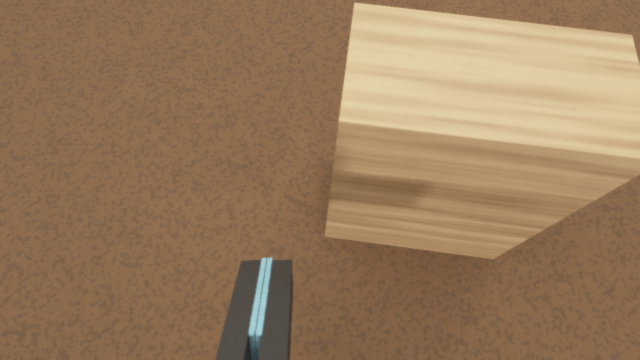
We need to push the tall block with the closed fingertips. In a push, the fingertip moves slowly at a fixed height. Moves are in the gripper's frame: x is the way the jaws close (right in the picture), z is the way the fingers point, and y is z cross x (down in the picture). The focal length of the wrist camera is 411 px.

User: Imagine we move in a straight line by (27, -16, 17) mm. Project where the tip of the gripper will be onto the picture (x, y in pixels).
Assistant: (369, 187)

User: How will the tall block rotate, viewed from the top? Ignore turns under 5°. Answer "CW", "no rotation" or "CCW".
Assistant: CW

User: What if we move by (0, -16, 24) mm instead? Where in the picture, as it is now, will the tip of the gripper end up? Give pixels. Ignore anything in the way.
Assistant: (272, 178)

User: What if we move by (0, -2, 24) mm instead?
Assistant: (274, 220)

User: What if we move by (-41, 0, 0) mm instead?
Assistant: (101, 275)
